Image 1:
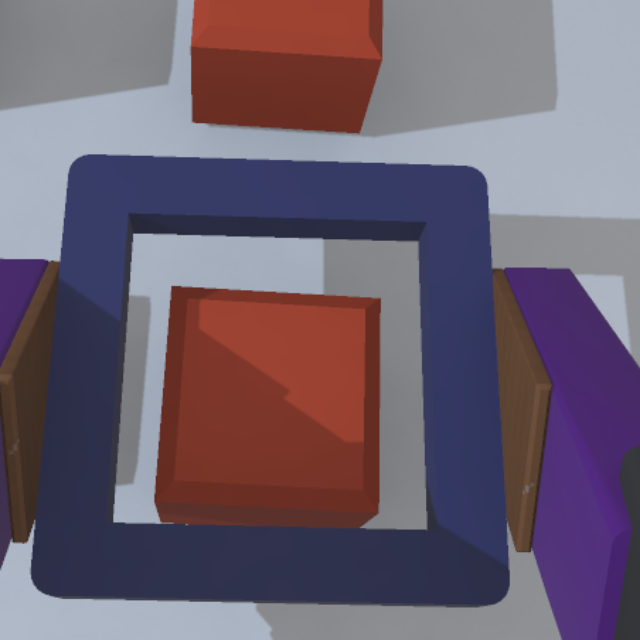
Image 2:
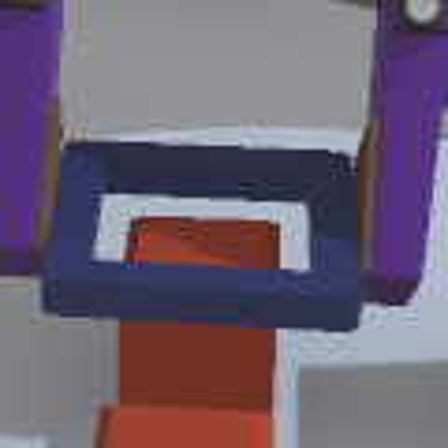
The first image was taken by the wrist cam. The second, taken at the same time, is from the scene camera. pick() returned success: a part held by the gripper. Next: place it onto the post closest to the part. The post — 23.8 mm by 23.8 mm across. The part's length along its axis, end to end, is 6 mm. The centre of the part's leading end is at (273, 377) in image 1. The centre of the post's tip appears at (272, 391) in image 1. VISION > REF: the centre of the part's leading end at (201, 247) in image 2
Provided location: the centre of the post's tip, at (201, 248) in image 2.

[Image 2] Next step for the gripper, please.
It's lined up and straight, so push it straight on.
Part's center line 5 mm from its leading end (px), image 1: (274, 366)
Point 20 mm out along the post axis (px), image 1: (286, 344)
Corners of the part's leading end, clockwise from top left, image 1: (77, 176), (475, 188), (497, 608), (38, 598)
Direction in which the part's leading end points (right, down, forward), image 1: [-0.03, 0.37, 0.93]
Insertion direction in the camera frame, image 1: [-0.06, 0.36, 0.93]
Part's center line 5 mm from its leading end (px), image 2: (203, 219)
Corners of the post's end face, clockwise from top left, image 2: (141, 215), (268, 220), (265, 283), (132, 277)
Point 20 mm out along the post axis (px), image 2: (204, 131)
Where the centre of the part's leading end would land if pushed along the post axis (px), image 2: (201, 252)
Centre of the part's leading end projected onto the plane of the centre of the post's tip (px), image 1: (272, 379)
